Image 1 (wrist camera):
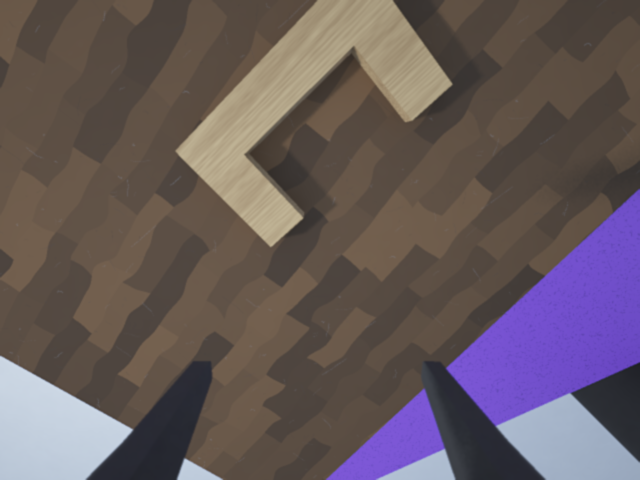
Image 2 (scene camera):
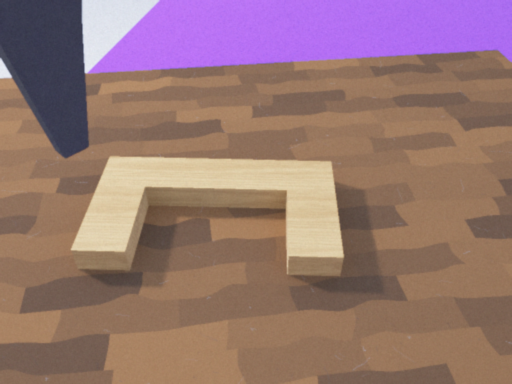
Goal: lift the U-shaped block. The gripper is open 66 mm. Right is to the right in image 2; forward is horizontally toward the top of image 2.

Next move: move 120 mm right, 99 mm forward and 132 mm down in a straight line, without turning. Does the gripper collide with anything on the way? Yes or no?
Yes
